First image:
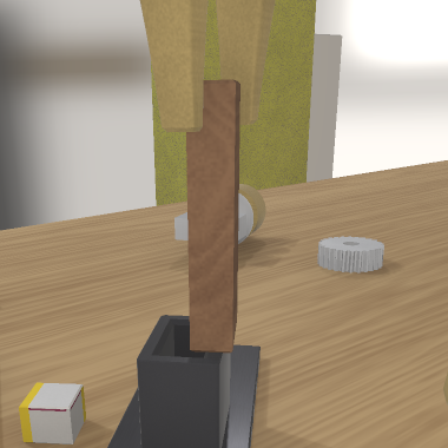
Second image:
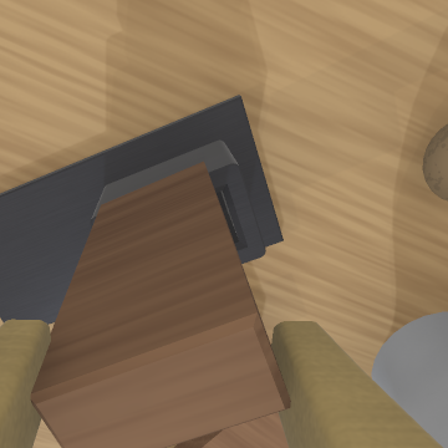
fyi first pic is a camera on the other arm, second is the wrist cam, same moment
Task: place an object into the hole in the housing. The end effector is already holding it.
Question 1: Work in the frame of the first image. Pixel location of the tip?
(214, 336)
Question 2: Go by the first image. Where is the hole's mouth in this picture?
(187, 336)
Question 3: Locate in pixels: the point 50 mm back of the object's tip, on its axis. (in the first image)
(214, 189)
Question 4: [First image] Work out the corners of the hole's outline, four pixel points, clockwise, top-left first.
(173, 320), (213, 322), (202, 355), (157, 353)
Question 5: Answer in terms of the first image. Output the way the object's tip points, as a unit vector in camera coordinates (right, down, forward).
[0.03, 0.93, 0.36]
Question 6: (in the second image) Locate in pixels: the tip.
(162, 207)
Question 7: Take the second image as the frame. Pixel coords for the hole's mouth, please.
(179, 238)
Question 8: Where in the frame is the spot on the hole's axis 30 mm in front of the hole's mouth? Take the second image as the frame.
(183, 285)
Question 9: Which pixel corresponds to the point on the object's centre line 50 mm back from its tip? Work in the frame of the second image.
(161, 289)
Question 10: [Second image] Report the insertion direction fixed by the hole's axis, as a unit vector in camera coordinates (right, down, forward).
[0.00, -0.46, 0.89]
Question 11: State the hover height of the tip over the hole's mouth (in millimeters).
0.2 mm
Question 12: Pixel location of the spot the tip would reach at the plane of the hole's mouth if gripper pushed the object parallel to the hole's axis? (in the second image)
(162, 206)
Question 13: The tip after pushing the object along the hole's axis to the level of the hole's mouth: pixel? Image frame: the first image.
(214, 336)
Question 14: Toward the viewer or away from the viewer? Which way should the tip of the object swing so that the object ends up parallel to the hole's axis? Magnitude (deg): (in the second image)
0°
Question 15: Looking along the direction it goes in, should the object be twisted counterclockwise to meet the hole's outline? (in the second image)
No.
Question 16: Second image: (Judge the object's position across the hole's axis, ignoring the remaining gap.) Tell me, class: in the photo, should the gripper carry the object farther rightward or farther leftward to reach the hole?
It should carry it farther rightward.
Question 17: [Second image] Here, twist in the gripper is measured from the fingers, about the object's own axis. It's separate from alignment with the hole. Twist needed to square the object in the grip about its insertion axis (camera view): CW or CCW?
CW
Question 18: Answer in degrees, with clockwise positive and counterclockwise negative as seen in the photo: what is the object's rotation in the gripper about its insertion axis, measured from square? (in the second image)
-23°
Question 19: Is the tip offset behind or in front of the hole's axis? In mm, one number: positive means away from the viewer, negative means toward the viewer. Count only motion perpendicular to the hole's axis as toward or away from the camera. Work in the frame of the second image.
-8.7
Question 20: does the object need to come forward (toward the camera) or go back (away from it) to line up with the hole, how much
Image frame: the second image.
back, 8.7 mm
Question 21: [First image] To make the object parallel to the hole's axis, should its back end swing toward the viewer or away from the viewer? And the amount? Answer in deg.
0°
